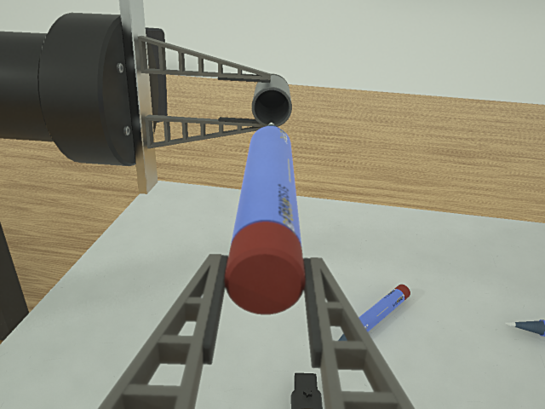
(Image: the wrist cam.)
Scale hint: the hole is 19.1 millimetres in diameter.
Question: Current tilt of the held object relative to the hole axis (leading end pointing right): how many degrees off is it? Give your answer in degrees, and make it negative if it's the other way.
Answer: 0.1
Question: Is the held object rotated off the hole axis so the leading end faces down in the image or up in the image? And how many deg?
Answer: Down, 0.5°
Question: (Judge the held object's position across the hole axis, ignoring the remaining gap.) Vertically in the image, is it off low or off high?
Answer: Low
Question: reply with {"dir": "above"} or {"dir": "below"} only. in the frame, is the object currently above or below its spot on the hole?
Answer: {"dir": "below"}
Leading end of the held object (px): (271, 124)
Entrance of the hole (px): (271, 107)
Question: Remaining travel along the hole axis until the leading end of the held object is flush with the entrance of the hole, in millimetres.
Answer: Can't tell exactly from nearly end-on: roughly 3 to 28 mm. A look from the side would settle it.
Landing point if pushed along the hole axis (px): (271, 115)
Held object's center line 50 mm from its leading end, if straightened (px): (270, 156)
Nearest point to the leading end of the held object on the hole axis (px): (271, 116)
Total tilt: 0.5°
